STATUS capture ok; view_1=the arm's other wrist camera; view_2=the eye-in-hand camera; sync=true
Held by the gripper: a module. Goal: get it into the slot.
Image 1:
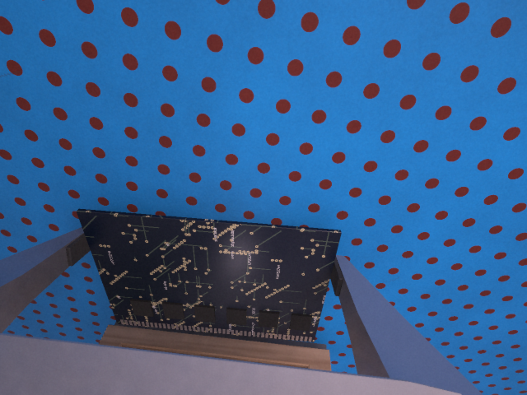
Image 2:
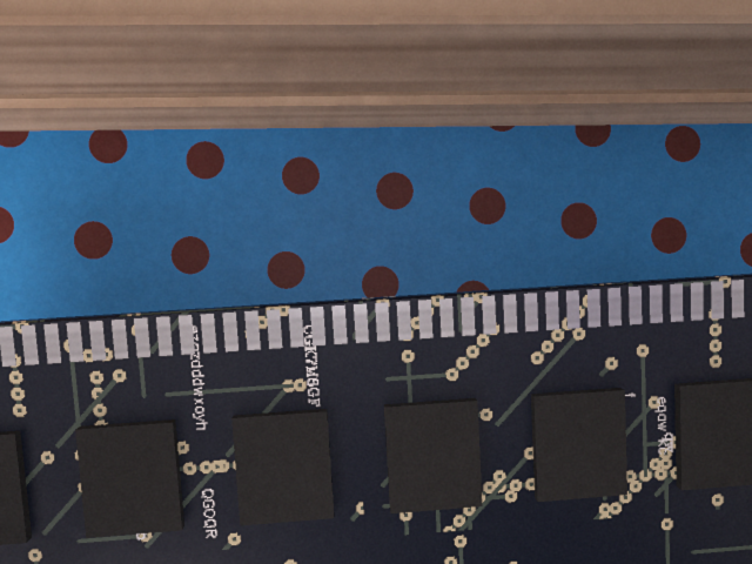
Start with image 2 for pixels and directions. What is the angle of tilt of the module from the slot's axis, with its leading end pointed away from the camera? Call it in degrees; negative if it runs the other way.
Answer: -5
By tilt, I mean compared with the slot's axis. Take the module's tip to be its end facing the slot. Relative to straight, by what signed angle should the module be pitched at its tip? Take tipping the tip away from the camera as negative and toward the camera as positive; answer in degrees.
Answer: -5°
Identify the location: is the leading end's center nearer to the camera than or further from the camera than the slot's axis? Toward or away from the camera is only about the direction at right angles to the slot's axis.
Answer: Further
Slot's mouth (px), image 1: (214, 357)
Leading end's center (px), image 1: (215, 331)
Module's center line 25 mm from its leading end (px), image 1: (212, 297)
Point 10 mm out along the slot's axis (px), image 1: (213, 348)
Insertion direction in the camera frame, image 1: [-0.08, 0.79, 0.61]
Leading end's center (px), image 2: (384, 297)
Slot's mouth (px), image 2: (383, 98)
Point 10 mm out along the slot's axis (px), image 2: (385, 213)
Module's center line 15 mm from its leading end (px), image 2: (393, 452)
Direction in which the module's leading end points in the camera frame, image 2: [-0.06, -0.99, -0.09]
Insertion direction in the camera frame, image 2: [-0.02, -1.00, -0.01]
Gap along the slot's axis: 17.4 mm
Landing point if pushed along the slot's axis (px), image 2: (380, 111)
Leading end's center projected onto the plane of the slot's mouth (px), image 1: (215, 349)
